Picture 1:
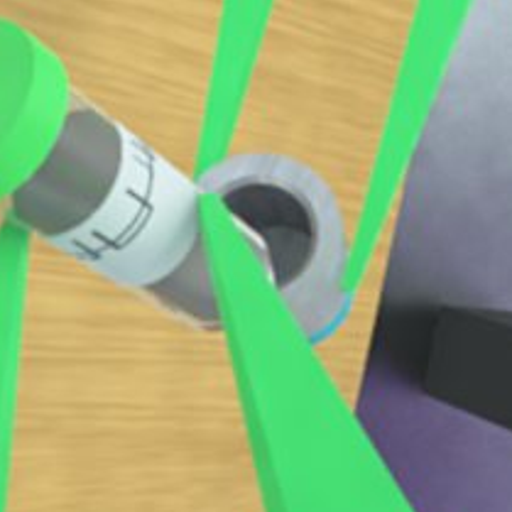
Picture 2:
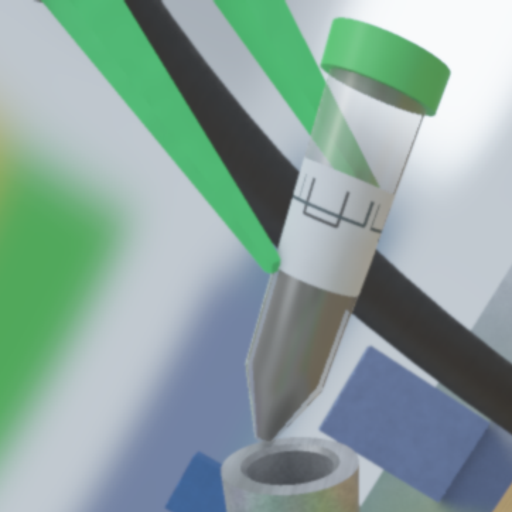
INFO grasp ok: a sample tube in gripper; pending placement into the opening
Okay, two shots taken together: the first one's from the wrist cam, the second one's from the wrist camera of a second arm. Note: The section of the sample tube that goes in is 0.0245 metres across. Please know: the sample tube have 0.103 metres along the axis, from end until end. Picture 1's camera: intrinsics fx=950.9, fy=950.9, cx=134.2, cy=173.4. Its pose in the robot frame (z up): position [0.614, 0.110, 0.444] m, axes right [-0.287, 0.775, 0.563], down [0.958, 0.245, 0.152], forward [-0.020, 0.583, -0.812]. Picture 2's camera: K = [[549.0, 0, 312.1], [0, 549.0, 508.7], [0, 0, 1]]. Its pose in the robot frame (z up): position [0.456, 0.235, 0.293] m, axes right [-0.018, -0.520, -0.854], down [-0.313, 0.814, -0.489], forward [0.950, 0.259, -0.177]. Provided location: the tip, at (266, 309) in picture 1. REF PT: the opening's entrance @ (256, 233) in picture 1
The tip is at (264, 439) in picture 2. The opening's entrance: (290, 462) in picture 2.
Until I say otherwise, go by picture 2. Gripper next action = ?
Tilt the sample tube's tail end 22° to the left and 5° away from the viewer, pivoting on its tip. Shift the sample tube 7.3 mm to the right and 17.3 mm toward the viewer. Then guide it straight in.
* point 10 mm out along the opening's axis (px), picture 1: (250, 222)
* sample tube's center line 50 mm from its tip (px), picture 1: (148, 228)
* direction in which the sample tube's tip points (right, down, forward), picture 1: [0.56, 0.42, 0.71]
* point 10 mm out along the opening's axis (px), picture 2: (287, 431)
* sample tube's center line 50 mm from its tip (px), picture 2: (315, 282)
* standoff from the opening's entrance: 1.3 mm
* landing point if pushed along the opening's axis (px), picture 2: (264, 443)
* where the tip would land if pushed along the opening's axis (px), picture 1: (267, 310)
